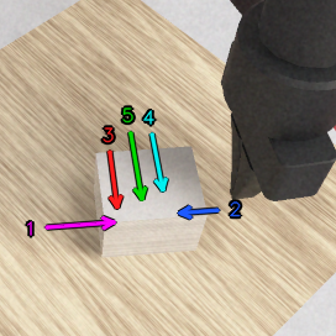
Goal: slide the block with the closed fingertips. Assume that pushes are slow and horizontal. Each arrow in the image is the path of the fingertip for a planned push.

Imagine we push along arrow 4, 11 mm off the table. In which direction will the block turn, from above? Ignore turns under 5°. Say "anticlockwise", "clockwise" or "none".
clockwise

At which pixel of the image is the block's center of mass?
(146, 202)

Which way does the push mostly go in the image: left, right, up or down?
down
